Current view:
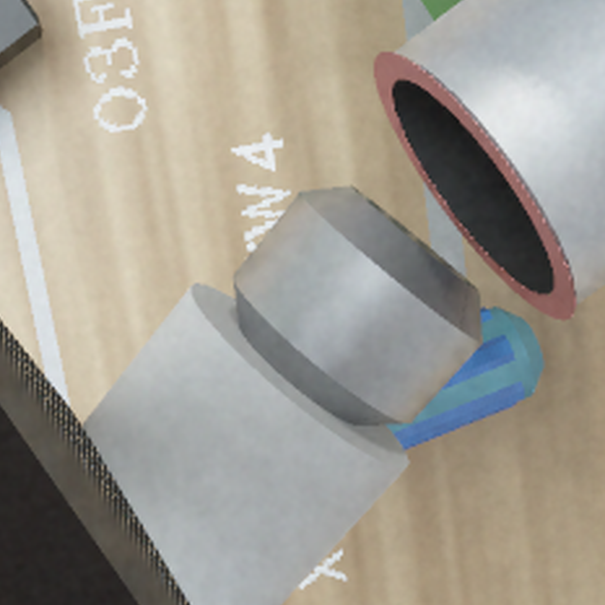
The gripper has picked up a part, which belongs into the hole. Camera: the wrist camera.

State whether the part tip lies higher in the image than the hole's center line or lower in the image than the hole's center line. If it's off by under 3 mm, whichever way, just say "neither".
neither
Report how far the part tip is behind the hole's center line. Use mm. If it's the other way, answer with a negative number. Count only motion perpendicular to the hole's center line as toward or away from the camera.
6.7
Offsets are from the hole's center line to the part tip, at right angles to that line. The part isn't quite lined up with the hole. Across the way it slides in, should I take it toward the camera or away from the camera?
toward
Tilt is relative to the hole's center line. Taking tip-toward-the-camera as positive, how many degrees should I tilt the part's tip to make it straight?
-12 degrees
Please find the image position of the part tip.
[415, 238]
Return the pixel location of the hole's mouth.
[471, 189]
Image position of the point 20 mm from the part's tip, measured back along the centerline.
[254, 427]
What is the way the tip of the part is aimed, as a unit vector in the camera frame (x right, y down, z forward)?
[0.60, -0.74, -0.31]
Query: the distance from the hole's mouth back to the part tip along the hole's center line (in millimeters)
4.1 mm
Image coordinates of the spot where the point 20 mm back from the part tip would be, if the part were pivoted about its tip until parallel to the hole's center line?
[210, 389]
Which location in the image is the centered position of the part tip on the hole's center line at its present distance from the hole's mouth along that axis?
[424, 223]
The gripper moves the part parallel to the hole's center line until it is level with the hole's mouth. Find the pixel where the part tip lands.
[458, 206]
